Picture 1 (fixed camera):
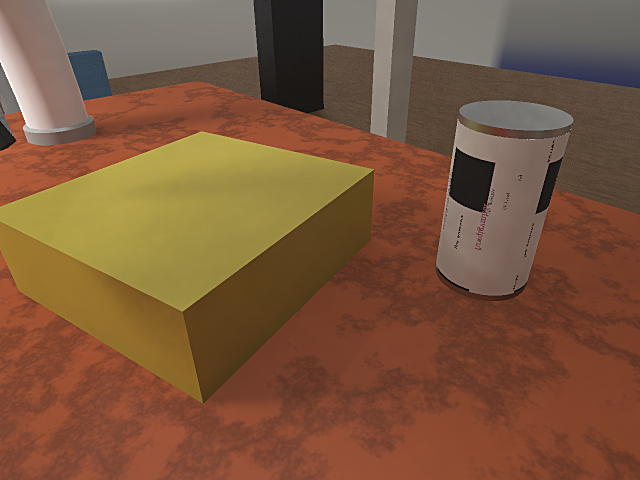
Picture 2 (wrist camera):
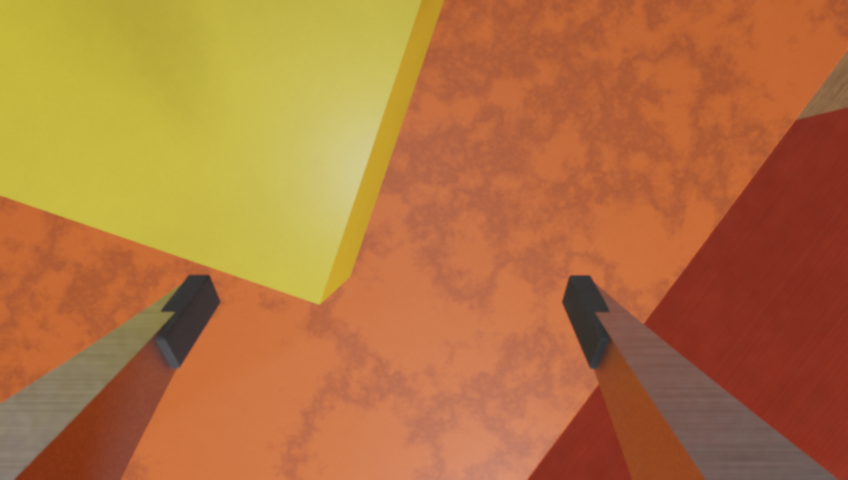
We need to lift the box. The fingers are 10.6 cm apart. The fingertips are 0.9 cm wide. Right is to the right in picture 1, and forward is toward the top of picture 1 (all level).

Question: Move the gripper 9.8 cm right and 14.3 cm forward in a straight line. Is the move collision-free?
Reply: Yes.
